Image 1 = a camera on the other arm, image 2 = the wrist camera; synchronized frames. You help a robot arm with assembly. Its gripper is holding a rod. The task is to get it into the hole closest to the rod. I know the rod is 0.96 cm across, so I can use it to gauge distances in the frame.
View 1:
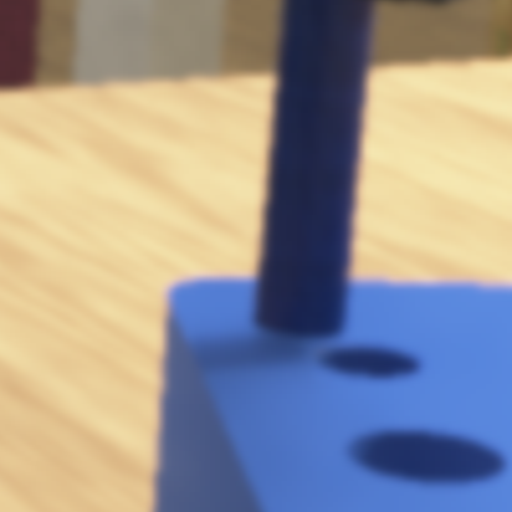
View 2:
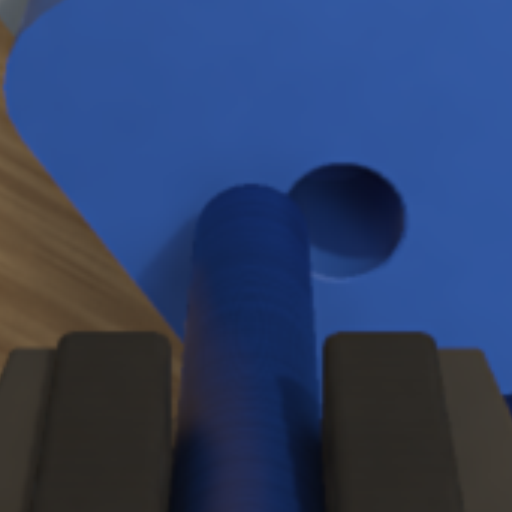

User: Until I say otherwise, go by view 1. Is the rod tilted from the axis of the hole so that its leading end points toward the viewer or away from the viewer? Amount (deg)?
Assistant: toward, 3°
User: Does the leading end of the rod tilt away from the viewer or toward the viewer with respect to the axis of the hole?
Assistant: toward
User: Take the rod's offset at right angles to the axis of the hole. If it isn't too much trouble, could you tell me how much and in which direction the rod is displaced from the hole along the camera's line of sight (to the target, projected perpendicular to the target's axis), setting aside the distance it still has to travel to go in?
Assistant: 2.7 mm away from the camera
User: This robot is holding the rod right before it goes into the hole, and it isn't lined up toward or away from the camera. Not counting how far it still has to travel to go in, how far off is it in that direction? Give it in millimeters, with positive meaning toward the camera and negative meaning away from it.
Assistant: -2.7 mm
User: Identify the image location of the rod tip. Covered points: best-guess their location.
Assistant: (298,325)
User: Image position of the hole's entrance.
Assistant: (367,360)
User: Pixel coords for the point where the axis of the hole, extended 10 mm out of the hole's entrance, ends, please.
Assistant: (374,264)
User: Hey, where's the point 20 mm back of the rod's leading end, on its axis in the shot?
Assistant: (316,132)
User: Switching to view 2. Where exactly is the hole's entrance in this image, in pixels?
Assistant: (341,223)
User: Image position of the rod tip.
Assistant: (251,238)
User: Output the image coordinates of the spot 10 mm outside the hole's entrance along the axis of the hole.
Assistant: (347,275)
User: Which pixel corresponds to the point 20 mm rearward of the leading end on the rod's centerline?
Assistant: (250,338)
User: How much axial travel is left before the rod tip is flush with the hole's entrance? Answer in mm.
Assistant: 2.2 mm
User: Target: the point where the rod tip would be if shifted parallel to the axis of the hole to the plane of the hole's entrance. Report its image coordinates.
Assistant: (251,227)
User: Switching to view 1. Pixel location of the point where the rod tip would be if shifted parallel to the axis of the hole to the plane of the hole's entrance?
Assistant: (297,346)
